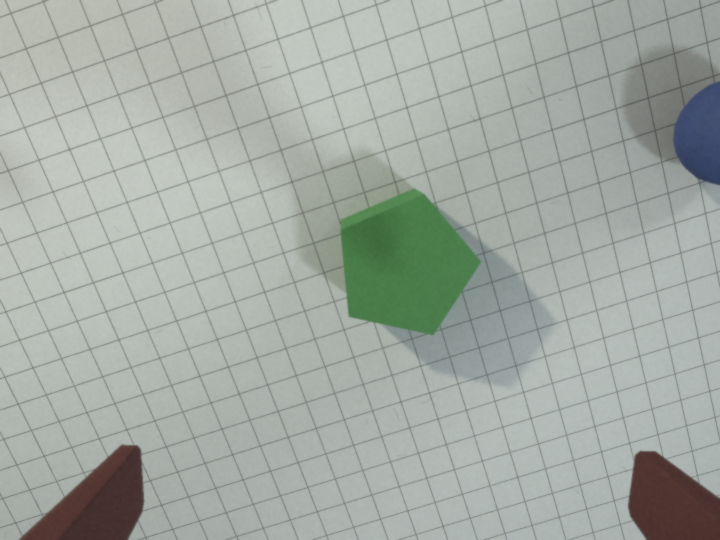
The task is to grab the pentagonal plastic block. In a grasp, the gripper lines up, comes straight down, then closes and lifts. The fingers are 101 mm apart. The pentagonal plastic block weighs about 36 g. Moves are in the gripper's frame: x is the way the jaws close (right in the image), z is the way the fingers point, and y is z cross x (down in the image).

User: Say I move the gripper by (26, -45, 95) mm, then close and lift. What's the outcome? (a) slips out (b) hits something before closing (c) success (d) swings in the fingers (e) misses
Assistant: c

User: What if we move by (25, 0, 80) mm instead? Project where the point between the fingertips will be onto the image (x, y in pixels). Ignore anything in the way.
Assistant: (446, 347)

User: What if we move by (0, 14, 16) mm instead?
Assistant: (382, 491)

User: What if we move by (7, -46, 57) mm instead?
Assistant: (404, 220)

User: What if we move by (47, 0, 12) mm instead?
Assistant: (588, 449)
